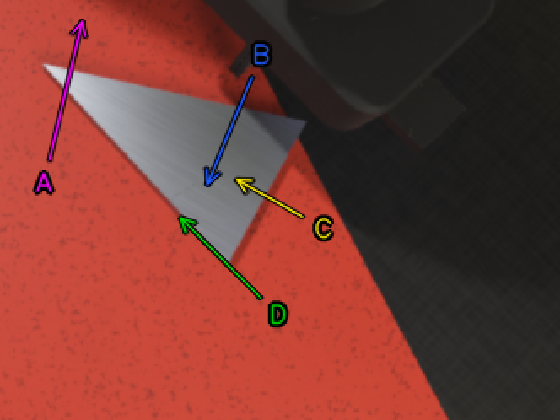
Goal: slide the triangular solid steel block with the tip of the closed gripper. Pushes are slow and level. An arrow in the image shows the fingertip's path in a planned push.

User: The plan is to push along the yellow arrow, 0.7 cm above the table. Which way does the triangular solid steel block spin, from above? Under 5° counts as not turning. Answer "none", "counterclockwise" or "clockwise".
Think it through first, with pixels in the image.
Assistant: The push goes from (302, 216) to (237, 179).
In the image, it goes mostly left.
The center of mass is at (188, 150).
The push's line passes through the center of mass.
Pushing left, through the center of mass, slides it with almost no turn.
Answer: none
